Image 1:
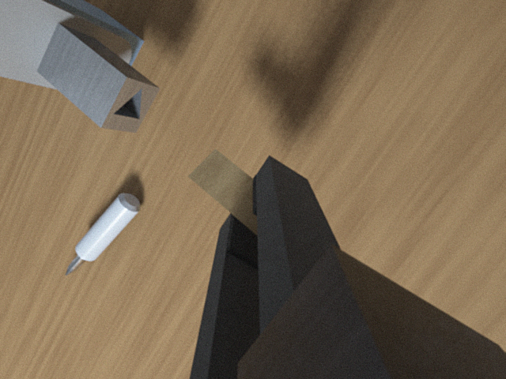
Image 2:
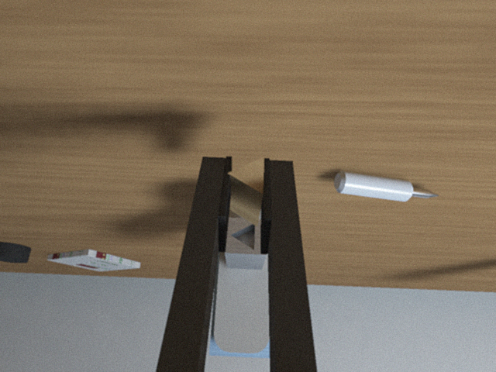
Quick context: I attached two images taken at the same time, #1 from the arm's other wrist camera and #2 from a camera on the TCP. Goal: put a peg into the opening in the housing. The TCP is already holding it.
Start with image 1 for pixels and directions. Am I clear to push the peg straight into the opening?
Yes. It's lined up and straight, so slide it straight in.
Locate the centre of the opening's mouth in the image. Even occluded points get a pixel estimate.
[131, 107]
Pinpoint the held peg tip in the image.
[203, 167]
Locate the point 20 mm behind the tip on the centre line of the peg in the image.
[244, 200]
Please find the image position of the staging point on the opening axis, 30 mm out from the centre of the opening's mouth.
[184, 150]
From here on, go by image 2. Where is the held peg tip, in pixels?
[248, 210]
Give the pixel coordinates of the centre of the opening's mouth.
[246, 235]
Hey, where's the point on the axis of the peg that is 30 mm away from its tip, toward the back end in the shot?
[250, 182]
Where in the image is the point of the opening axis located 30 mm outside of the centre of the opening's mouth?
[247, 218]
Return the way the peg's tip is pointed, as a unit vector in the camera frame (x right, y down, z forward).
[-0.02, 0.39, 0.92]
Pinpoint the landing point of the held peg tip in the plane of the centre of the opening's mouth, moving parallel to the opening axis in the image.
[246, 235]
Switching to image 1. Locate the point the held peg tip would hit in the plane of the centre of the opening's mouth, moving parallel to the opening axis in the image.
[131, 107]
